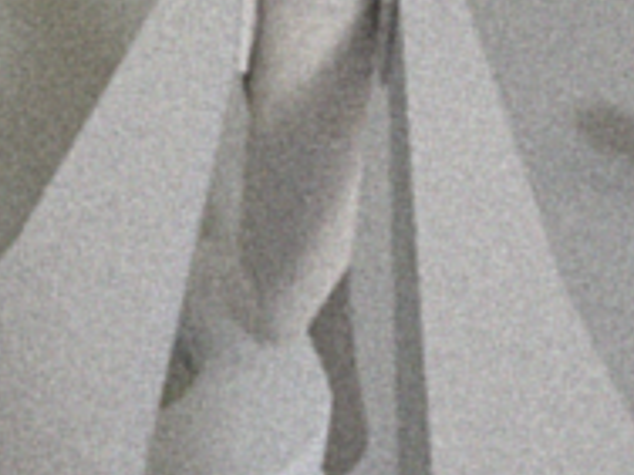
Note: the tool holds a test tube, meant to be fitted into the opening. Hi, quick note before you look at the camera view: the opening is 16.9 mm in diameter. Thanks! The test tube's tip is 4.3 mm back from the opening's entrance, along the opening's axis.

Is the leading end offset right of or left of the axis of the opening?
right

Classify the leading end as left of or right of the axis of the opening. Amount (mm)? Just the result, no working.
20.1 mm right

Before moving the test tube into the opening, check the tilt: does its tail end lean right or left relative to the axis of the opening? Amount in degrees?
0 degrees

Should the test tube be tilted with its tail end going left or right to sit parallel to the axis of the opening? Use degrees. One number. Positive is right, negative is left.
0

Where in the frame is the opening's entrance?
(126, 355)

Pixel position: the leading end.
(285, 335)

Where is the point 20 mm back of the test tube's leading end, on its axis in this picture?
(298, 200)

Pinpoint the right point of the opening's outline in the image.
(192, 357)

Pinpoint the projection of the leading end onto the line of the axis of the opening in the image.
(128, 327)

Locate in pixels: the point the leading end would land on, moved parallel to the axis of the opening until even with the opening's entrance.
(282, 364)
